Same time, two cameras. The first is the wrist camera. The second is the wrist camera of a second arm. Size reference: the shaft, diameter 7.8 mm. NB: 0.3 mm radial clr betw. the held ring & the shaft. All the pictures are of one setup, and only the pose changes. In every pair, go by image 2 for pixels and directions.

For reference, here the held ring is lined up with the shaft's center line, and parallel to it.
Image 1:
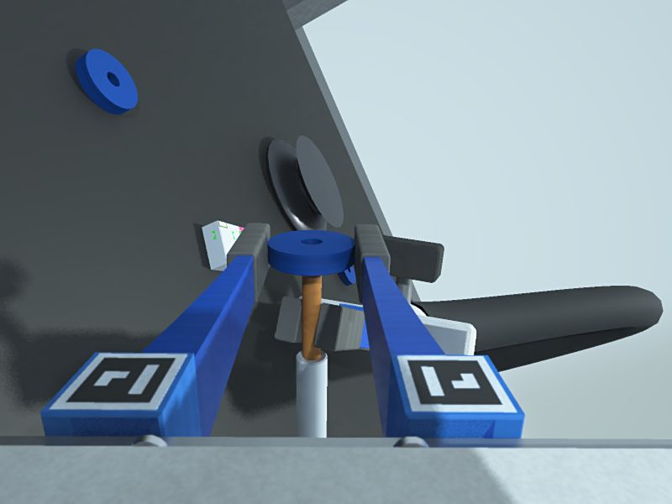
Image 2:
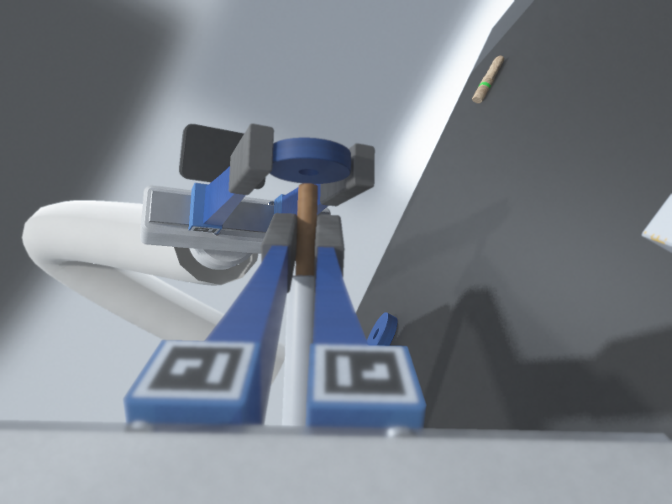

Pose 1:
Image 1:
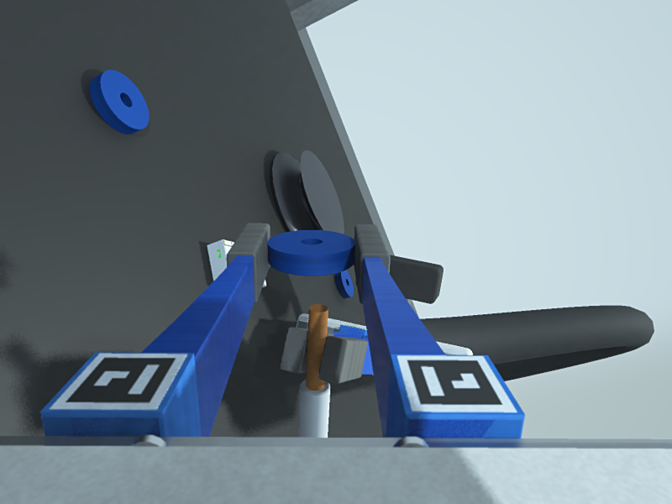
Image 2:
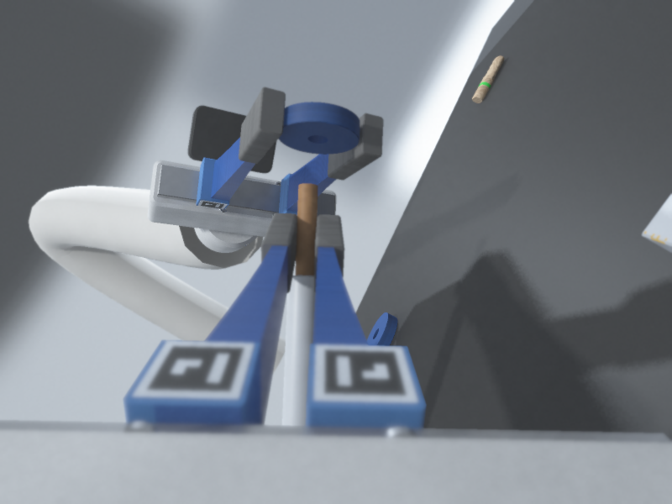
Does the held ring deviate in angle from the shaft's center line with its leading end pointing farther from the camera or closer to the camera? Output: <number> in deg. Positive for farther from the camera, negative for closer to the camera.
-1
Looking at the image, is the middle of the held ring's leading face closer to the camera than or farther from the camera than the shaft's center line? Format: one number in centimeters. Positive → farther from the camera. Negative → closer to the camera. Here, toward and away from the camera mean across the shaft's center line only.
0.1

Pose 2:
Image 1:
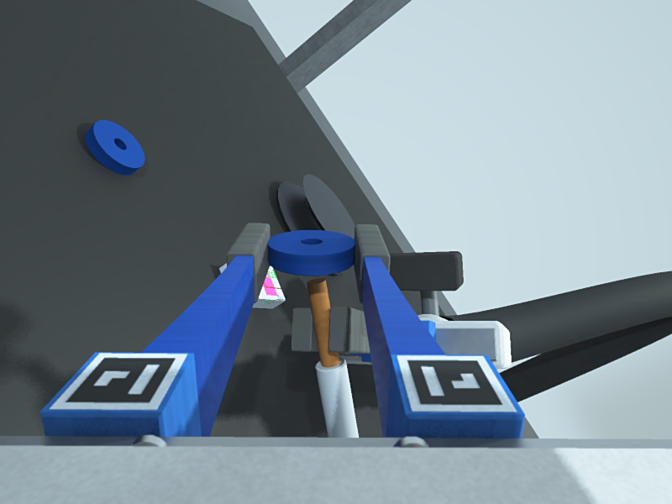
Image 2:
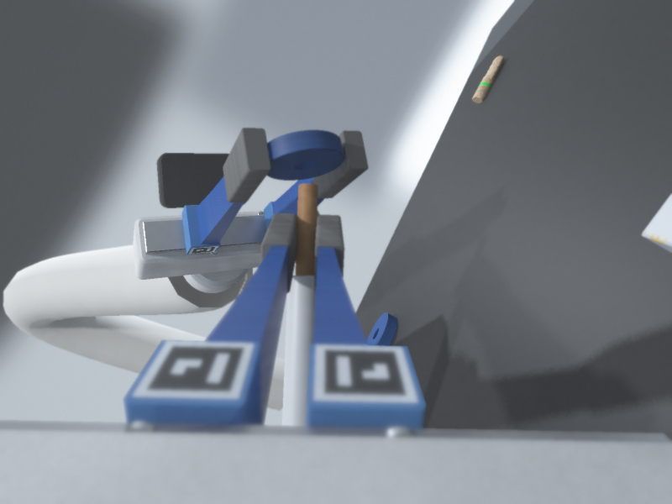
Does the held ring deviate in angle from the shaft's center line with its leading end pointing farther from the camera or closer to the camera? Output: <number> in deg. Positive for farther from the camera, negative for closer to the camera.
-2
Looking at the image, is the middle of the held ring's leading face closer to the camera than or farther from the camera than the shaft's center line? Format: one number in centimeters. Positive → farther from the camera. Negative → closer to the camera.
0.5

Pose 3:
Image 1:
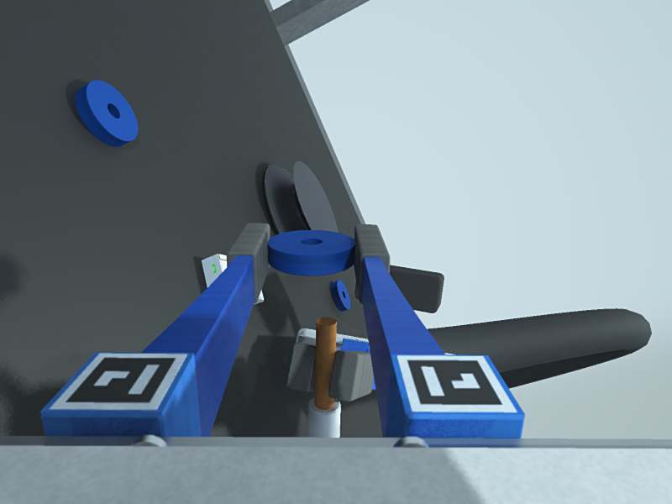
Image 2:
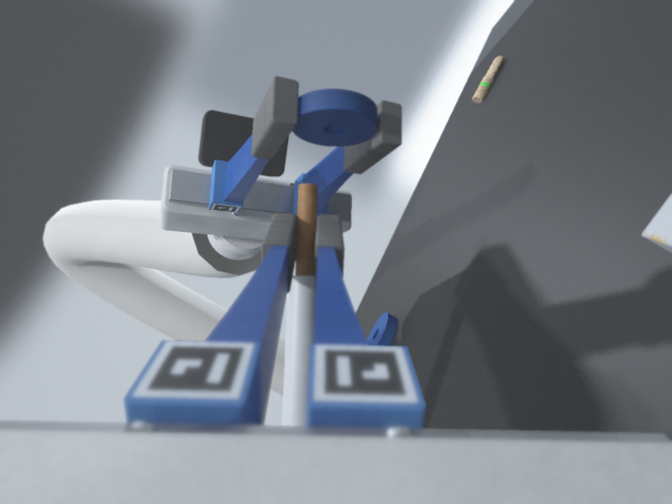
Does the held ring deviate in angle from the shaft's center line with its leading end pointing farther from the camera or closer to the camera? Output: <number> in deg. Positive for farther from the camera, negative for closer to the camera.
-2
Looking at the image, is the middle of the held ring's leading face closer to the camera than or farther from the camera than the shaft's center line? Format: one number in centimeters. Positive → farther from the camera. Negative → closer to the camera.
-0.8
